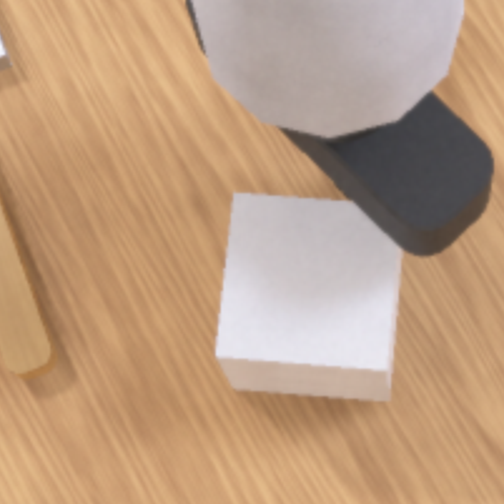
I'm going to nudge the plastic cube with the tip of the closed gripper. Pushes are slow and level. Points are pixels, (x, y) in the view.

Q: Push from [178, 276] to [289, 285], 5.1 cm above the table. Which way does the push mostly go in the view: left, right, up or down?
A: right

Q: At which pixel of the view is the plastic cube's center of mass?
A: [314, 300]

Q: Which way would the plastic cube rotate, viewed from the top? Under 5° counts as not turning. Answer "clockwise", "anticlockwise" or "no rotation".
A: no rotation
